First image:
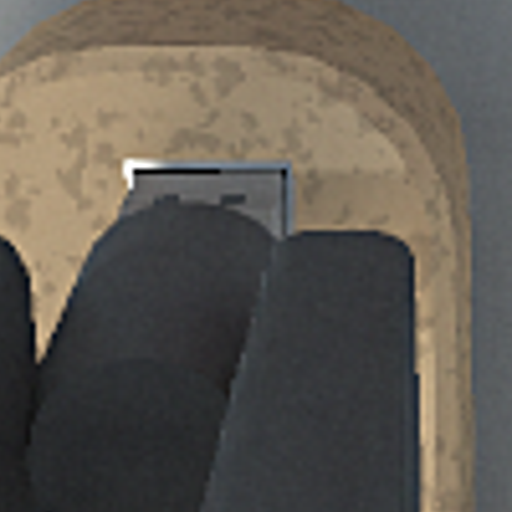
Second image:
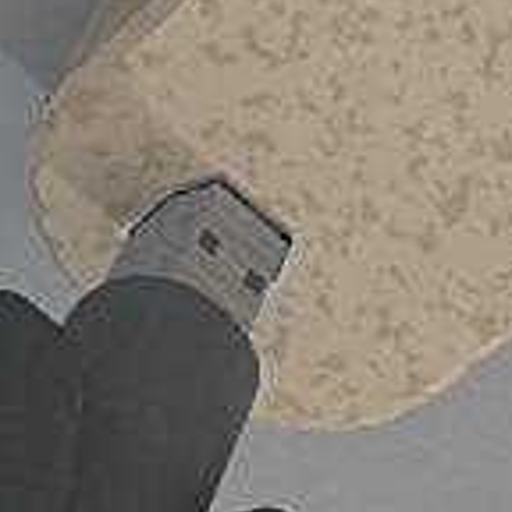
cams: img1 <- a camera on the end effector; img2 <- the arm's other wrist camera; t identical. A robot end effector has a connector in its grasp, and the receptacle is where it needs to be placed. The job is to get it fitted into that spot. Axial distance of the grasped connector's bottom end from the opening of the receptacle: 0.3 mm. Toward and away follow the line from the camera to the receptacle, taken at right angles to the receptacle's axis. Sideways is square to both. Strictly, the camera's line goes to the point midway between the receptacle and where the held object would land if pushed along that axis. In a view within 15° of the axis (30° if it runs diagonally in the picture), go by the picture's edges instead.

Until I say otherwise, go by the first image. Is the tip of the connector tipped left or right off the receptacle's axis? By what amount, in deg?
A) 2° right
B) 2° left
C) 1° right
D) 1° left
B
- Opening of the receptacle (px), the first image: (212, 235)
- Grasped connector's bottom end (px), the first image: (211, 235)
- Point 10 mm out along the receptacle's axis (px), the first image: (187, 289)
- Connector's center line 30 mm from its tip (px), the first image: (151, 422)
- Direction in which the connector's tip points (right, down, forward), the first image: [-0.04, -0.25, 0.97]
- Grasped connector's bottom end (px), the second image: (215, 245)
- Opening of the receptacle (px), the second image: (217, 243)
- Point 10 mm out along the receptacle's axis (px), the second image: (178, 337)
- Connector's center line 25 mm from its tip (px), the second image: (97, 490)
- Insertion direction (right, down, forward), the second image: [0.14, -0.55, 0.82]
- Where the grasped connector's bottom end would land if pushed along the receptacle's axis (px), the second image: (216, 243)
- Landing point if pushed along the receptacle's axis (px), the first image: (212, 234)
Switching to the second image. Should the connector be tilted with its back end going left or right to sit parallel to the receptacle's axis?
Right
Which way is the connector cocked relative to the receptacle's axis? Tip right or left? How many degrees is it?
Right, 2°
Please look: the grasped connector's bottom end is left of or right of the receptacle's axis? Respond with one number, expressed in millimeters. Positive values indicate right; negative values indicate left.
0.0
